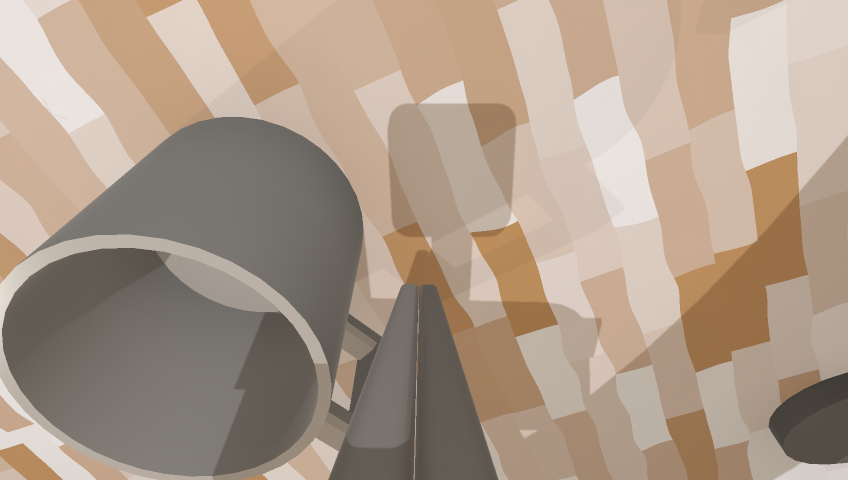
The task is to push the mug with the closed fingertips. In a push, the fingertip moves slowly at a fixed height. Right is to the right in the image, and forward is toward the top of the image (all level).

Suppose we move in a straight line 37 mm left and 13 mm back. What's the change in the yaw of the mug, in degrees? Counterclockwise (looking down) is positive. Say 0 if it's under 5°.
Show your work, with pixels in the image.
The push goes from [418, 299] to [285, 336].
In the image, it goes mostly left.
The center of mass is at [238, 283]. Projected to the push's height, it's at [199, 359].
The push's line passes through the center of mass.
Pushing left, through the center of mass, slides it with almost no turn.
Answer: 0

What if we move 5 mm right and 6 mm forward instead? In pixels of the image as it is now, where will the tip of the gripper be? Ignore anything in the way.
[438, 281]

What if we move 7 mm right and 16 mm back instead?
[445, 345]
